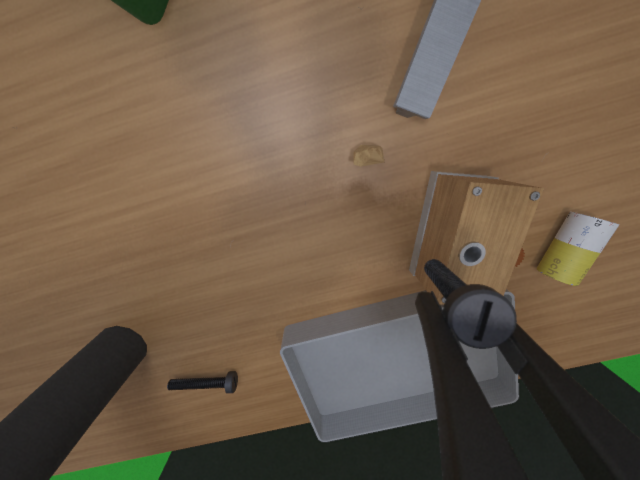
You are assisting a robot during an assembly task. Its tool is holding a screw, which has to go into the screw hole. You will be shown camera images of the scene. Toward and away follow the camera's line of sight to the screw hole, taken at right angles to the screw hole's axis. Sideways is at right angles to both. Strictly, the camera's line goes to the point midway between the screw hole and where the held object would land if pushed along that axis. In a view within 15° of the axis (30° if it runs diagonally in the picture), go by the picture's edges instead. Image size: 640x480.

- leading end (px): [433, 267]
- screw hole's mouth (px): [472, 254]
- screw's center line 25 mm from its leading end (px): [444, 279]
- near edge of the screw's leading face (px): [426, 261]
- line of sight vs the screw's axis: 19 degrees
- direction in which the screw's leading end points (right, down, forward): [0.19, -0.15, 0.97]
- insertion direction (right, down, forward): [-0.01, -0.35, 0.94]
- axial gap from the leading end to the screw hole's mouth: 23 mm
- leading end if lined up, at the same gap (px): [492, 269]
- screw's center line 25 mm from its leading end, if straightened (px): [452, 287]
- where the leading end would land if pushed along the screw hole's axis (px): [420, 253]
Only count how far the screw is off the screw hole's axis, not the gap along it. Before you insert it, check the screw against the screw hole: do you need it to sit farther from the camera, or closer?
Farther
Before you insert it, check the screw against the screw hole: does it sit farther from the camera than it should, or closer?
Closer
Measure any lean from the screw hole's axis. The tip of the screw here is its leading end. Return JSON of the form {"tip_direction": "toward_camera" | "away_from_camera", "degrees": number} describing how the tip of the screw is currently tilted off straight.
{"tip_direction": "away_from_camera", "degrees": 16}
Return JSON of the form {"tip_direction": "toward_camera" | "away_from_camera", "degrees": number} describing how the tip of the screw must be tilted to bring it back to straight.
{"tip_direction": "toward_camera", "degrees": 16}
